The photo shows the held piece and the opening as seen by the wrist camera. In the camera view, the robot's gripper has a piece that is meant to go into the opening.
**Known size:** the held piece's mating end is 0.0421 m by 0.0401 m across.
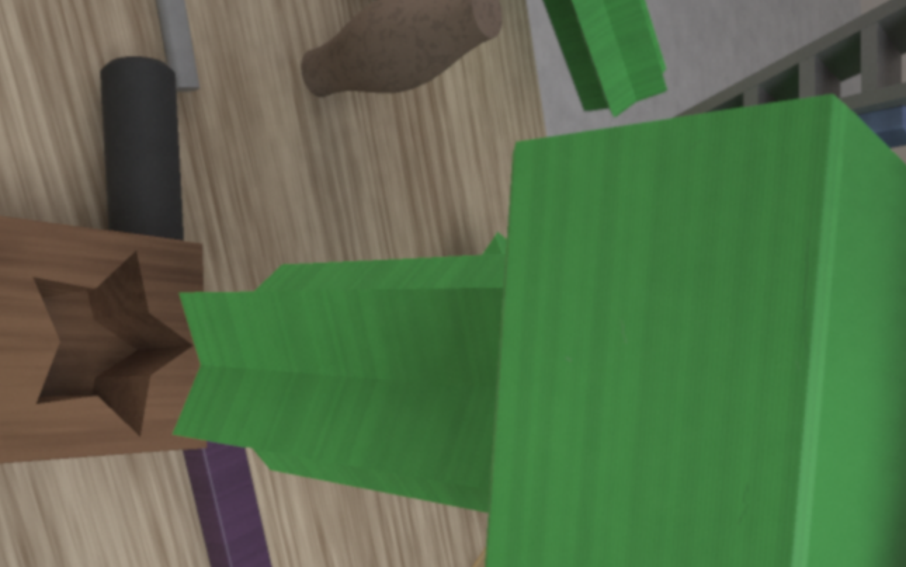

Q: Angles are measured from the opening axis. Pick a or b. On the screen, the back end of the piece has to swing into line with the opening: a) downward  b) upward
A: b
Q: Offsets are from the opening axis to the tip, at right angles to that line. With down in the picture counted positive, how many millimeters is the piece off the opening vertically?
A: 7 mm
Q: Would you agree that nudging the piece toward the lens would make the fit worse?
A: No
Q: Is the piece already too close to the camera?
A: No
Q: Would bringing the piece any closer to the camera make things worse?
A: No
